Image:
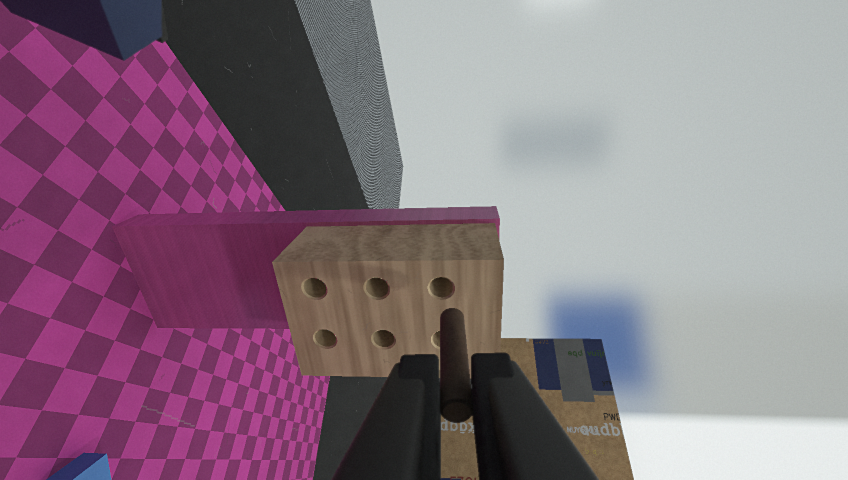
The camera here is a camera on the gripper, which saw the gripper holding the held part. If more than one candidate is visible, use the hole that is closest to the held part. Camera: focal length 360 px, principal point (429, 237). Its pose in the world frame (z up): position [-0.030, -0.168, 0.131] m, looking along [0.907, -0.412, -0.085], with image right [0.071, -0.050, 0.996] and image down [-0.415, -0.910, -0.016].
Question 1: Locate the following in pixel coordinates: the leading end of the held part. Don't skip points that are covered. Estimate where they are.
(452, 316)
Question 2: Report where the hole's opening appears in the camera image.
(441, 288)
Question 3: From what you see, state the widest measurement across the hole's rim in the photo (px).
24
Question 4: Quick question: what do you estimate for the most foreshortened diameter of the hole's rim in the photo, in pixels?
20
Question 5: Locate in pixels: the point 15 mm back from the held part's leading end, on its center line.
(454, 357)
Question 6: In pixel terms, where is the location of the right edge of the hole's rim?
(453, 289)
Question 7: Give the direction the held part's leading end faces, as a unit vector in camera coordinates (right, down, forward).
[0.03, -0.39, 0.92]
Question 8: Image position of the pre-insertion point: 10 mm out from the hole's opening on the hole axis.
(439, 308)
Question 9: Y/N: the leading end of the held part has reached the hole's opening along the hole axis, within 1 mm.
No
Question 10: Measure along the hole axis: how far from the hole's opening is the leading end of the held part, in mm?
13.3 mm
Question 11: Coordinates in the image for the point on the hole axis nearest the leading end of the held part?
(439, 316)
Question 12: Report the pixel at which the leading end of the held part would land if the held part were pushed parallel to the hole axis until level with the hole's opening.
(452, 288)
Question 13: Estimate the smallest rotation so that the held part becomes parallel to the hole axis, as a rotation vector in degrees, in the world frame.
[0, -3, 1]
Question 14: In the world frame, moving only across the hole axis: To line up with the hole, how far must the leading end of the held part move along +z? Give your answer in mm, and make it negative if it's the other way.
-3.3
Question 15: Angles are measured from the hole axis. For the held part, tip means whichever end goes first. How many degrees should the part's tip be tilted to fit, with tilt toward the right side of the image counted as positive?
2°
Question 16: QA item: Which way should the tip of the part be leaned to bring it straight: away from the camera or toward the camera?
The tip should be leaned 2° toward the camera.
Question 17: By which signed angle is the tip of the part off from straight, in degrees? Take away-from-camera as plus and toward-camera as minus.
+2°
